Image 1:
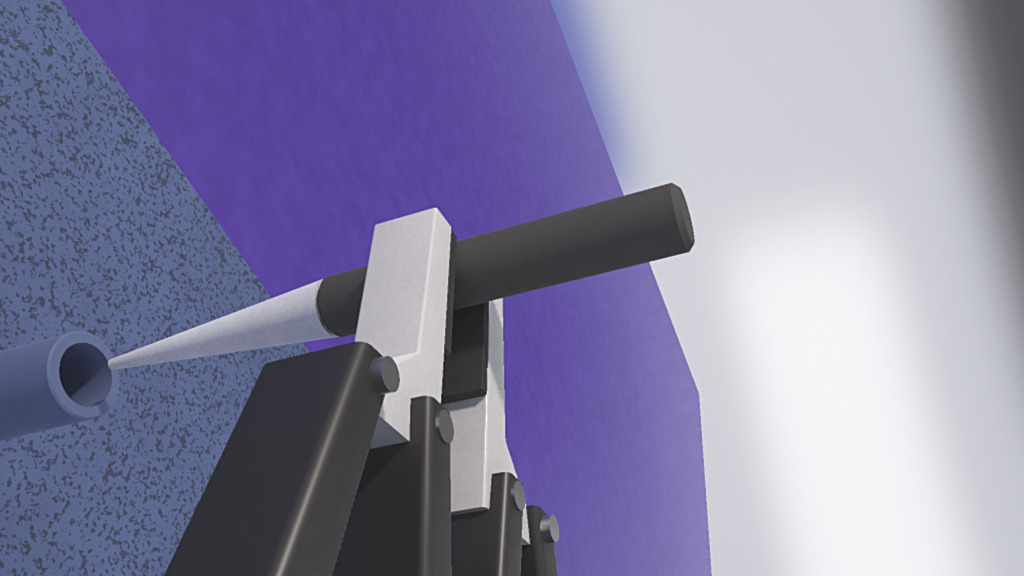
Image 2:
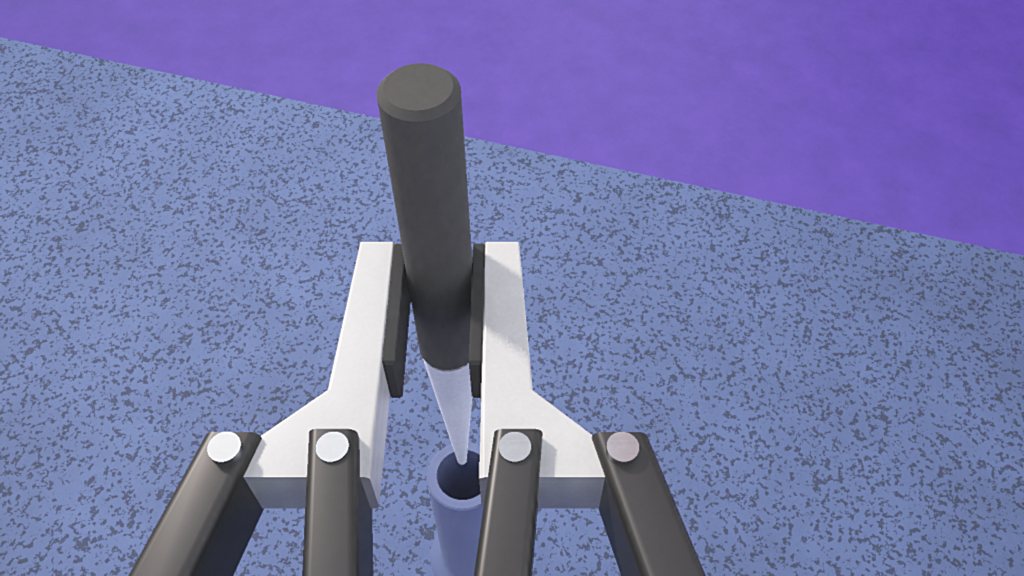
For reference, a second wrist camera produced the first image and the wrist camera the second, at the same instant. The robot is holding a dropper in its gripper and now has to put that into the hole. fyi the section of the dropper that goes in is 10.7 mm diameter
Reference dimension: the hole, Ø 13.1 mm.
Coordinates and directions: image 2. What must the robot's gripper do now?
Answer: It's lined up and straight, so push it straight in.

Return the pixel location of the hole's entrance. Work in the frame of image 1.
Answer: [86, 374]

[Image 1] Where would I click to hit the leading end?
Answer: [112, 364]

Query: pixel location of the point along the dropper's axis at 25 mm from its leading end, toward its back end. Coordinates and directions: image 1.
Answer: [215, 337]

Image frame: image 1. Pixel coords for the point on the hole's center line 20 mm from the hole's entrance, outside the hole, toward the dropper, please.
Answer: [166, 354]

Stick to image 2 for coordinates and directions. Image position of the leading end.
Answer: [462, 460]

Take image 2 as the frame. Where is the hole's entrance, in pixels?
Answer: [463, 474]

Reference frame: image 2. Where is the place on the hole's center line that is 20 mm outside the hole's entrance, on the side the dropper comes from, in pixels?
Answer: [459, 437]

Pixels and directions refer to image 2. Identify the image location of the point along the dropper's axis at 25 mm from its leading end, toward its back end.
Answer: [456, 410]

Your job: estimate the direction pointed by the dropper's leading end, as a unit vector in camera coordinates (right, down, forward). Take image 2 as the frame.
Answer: [0.00, 0.59, 0.81]

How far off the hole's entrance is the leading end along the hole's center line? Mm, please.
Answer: 6.4 mm

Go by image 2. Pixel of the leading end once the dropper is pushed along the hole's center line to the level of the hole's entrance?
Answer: [463, 471]

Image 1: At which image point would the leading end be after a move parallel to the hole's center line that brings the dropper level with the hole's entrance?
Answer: [87, 370]
